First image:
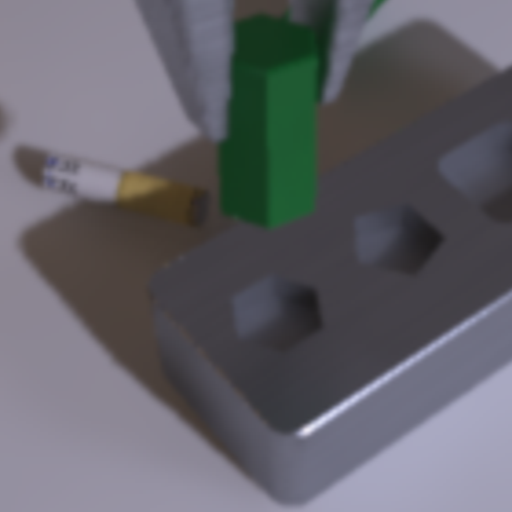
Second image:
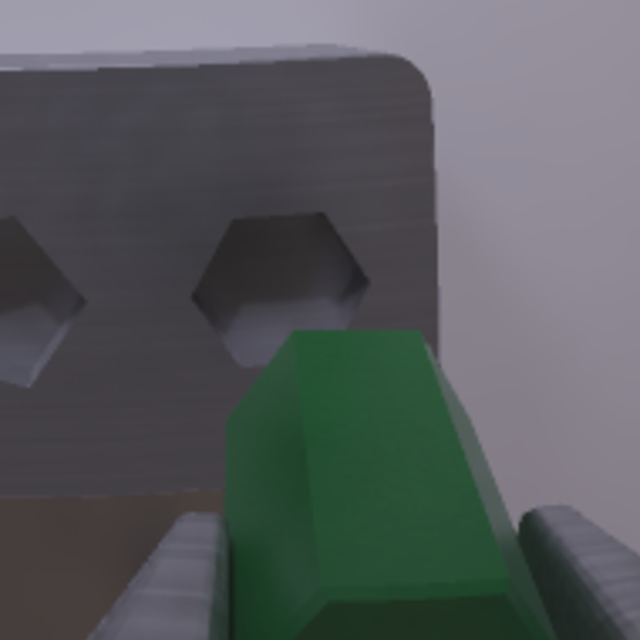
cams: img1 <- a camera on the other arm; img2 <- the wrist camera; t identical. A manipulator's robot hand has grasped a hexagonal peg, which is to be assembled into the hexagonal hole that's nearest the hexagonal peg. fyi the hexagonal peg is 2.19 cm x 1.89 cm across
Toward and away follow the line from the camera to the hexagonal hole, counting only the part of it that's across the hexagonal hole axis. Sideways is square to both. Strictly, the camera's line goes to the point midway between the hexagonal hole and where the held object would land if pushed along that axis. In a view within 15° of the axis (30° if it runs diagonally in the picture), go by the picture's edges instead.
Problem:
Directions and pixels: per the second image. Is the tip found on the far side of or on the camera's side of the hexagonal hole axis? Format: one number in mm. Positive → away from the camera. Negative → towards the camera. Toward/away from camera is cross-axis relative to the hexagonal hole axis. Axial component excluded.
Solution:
2.0
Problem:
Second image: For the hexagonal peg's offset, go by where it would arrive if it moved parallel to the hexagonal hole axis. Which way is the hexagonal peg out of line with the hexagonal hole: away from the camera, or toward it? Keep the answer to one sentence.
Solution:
It is out of line away from the camera.
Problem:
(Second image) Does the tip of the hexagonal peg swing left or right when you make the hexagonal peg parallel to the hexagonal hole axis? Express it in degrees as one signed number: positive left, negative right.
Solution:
10
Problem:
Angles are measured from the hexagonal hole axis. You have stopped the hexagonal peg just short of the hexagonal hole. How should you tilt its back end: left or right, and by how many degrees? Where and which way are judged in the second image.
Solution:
Right, 10°
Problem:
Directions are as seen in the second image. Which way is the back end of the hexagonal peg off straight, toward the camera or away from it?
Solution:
Away from the camera, by 5°.
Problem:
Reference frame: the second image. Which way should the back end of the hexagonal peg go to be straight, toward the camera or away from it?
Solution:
Toward the camera, by 5°.
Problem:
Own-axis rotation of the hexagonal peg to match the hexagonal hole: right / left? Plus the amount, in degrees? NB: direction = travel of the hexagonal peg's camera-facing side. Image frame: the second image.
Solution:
4 deg left
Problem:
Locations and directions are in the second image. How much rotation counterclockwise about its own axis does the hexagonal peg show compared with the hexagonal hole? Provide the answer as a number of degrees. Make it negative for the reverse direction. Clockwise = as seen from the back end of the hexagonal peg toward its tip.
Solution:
-4
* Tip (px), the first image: (266, 198)
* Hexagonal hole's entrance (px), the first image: (277, 312)
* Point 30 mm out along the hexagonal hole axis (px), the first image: (274, 225)
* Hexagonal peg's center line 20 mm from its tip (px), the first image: (265, 113)
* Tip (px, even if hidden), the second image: (349, 417)
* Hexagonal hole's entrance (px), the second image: (281, 291)
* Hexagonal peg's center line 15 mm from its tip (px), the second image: (367, 513)
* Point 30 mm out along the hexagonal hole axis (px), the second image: (331, 373)
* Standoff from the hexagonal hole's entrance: 36.4 mm
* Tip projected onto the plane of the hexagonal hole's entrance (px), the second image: (284, 306)
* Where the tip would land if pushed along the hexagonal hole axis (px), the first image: (271, 307)
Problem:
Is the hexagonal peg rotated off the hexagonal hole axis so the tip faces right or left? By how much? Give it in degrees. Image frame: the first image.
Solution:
1 deg left
